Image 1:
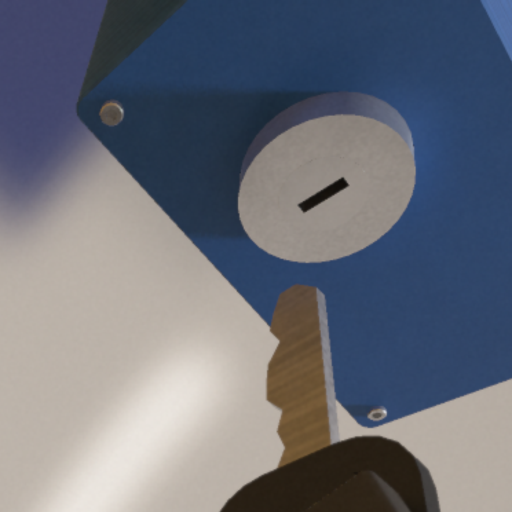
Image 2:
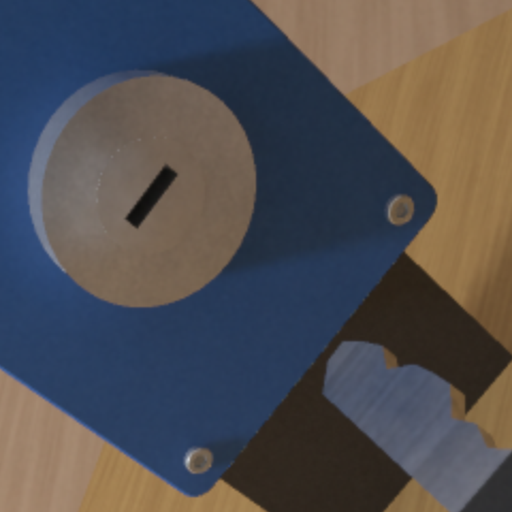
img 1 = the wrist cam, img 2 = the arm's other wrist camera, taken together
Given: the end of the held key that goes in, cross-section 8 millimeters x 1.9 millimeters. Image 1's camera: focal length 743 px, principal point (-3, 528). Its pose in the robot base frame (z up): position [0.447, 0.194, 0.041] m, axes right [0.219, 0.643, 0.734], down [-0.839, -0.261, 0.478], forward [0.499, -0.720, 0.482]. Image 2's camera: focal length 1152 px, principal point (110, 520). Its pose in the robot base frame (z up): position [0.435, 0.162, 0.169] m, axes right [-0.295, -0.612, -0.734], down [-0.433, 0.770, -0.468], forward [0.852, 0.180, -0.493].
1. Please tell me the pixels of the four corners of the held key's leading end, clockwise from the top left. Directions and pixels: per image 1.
(280, 293), (295, 284), (304, 292), (288, 302)

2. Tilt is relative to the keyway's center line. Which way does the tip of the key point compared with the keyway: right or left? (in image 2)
Right

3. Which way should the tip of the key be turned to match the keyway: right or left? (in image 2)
Left

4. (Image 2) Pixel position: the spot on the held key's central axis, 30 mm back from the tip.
(502, 487)

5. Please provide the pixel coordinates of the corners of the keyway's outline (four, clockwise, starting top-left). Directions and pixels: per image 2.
(165, 163), (178, 174), (137, 229), (124, 218)

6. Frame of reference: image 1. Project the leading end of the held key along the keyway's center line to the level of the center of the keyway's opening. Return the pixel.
(296, 137)

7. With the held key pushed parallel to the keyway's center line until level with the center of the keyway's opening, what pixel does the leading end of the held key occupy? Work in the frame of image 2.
(207, 265)

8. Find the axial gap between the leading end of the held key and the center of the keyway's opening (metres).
0.0368 m

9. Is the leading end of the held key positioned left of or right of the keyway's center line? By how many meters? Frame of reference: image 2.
Right, 0.0077 m

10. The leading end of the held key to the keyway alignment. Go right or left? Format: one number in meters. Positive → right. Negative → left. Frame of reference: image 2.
-0.0077

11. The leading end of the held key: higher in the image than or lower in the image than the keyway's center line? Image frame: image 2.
Lower

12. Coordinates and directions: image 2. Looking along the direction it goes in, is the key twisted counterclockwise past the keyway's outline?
Yes.

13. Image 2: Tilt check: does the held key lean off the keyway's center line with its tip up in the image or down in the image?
Up

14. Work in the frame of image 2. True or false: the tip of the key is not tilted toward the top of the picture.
False

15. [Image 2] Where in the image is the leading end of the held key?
(342, 355)

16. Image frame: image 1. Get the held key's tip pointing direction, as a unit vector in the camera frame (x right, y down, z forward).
[0.16, -0.83, 0.53]

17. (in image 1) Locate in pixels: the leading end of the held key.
(292, 293)

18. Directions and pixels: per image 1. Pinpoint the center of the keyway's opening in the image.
(322, 195)

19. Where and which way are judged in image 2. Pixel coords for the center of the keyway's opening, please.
(151, 196)

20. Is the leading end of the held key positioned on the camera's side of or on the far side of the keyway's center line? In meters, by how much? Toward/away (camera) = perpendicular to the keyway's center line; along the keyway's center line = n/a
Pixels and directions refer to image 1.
Camera's side, 0.0111 m

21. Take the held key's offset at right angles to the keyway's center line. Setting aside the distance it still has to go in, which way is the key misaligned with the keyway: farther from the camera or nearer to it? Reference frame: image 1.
Nearer
